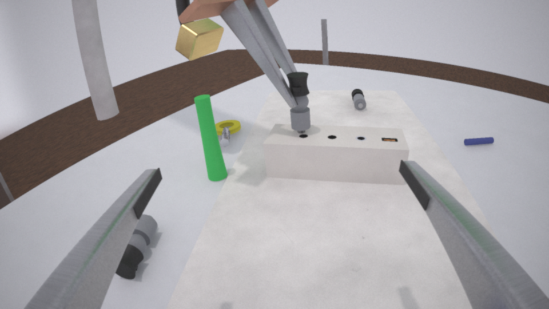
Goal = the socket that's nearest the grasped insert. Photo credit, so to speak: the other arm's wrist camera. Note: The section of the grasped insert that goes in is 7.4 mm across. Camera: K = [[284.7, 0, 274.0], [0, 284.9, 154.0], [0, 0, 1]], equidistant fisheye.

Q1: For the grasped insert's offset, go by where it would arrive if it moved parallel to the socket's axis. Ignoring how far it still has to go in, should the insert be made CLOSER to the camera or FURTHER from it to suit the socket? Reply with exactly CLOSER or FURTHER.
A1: CLOSER
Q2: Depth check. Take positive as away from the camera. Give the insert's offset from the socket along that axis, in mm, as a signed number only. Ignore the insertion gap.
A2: +8
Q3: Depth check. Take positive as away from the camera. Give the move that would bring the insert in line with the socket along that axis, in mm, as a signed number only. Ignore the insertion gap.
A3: -8
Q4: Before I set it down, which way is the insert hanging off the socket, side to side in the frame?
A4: Left
